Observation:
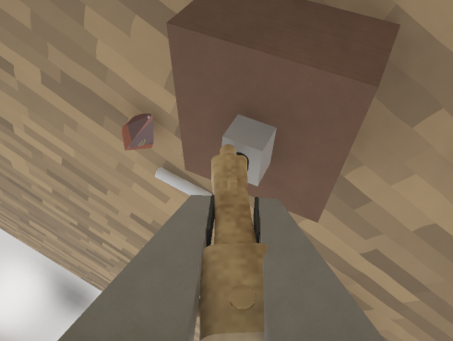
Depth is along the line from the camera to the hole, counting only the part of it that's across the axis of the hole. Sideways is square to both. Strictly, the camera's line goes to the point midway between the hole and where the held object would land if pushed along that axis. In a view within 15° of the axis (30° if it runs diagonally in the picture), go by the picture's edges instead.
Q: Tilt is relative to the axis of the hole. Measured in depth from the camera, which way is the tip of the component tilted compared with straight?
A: Away from the camera

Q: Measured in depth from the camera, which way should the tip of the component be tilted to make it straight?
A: Toward the camera

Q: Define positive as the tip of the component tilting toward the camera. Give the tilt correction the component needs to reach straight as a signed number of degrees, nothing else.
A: 19

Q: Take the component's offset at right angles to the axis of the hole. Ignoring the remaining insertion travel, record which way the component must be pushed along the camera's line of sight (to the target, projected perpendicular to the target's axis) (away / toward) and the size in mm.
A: Away, 4 mm

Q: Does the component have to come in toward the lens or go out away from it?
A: out

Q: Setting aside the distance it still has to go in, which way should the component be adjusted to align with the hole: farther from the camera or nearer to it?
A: Farther

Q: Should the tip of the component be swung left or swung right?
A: It should be swung right.

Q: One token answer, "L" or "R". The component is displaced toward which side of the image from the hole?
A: L
